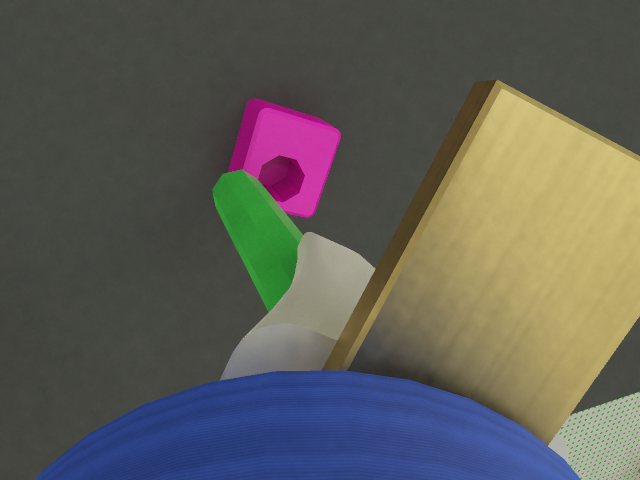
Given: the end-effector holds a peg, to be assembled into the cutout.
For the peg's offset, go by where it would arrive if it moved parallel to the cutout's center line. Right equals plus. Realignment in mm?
24 mm
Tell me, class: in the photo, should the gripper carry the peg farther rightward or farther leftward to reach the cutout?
It should carry it farther rightward.
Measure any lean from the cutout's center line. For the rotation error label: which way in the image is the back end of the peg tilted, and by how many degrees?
Right, 2°
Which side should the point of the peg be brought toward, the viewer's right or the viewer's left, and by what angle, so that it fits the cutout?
The viewer's right, 2°
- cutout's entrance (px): (281, 179)
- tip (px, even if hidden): (236, 192)
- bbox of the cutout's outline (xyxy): [257, 155, 304, 201]
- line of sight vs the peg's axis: 23 degrees
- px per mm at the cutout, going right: 2.0
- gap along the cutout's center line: 10 mm
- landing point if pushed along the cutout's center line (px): (232, 185)
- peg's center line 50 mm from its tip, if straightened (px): (260, 236)
